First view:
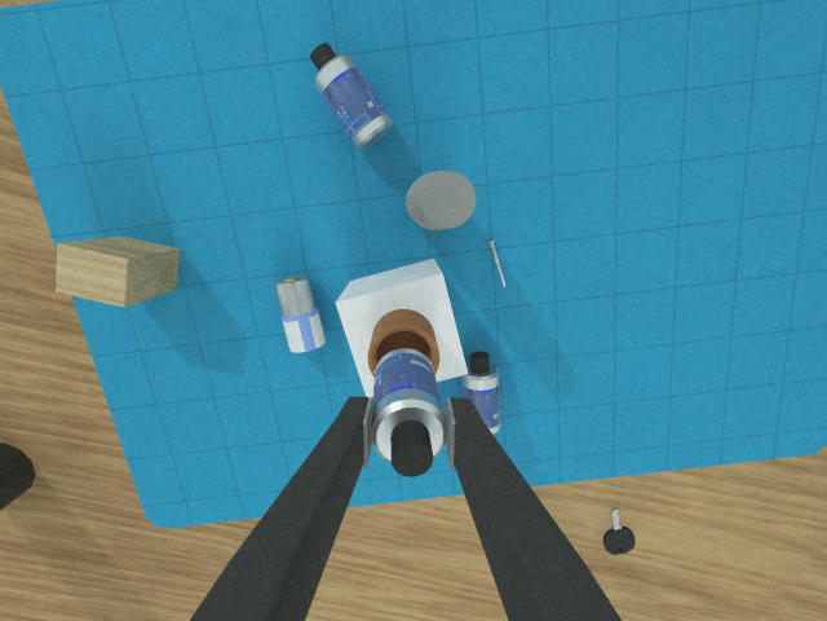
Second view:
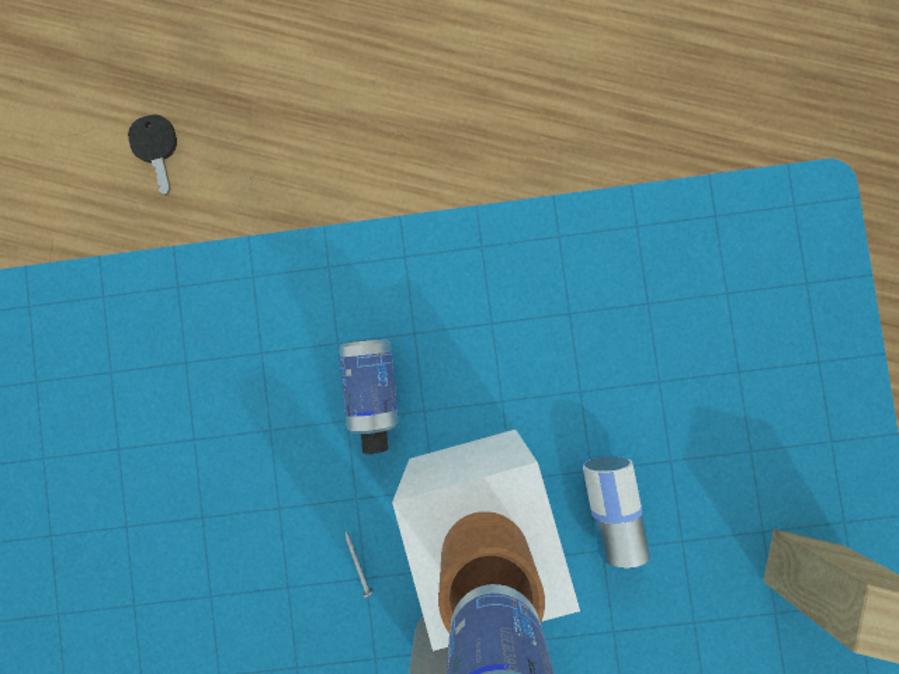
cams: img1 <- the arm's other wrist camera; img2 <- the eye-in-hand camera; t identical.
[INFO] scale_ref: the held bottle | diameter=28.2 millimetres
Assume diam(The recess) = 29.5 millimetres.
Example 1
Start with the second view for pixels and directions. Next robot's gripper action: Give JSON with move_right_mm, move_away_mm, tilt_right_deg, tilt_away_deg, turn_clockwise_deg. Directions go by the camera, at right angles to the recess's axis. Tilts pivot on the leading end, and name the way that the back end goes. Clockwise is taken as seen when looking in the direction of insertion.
{"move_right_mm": 0.0, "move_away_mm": 1.1, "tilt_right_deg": 2, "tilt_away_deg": 3, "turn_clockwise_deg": 0}
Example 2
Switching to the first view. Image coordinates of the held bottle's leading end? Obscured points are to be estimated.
[404, 373]
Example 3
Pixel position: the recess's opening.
[403, 359]
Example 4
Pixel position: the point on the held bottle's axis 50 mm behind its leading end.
[410, 439]
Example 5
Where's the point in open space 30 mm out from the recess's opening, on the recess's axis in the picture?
[404, 385]
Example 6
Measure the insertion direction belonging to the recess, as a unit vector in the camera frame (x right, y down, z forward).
[-0.02, -0.24, 0.97]
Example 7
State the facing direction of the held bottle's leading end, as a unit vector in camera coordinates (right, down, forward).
[-0.06, -0.29, 0.96]
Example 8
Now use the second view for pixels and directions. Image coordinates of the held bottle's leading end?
[495, 628]
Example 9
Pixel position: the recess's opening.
[491, 601]
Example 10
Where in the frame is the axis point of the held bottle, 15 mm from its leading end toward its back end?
[498, 661]
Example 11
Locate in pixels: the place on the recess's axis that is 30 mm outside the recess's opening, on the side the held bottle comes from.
[500, 667]
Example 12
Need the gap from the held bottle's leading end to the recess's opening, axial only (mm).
15.4 mm
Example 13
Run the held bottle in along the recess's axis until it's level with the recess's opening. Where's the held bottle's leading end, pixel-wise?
[491, 598]
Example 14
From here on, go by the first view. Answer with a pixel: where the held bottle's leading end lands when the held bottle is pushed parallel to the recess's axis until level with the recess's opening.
[404, 361]
